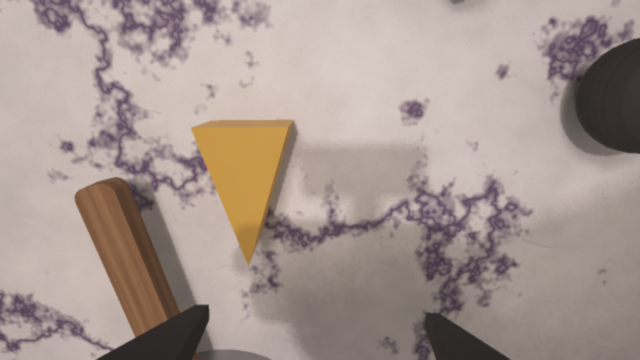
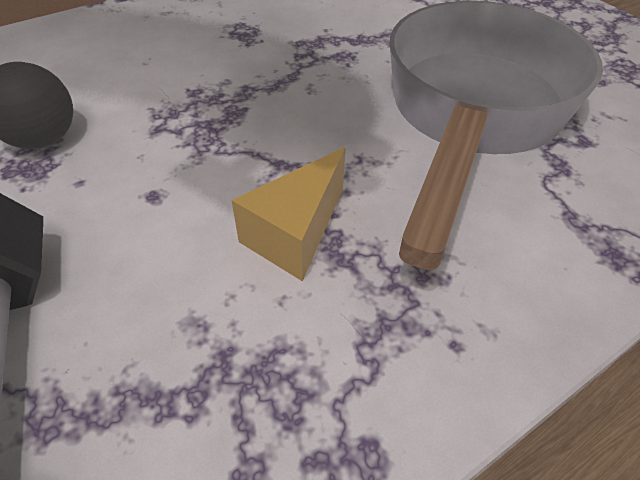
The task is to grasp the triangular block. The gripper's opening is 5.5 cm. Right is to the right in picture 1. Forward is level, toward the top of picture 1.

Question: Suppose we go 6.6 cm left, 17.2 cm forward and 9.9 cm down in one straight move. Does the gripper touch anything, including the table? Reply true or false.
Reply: false
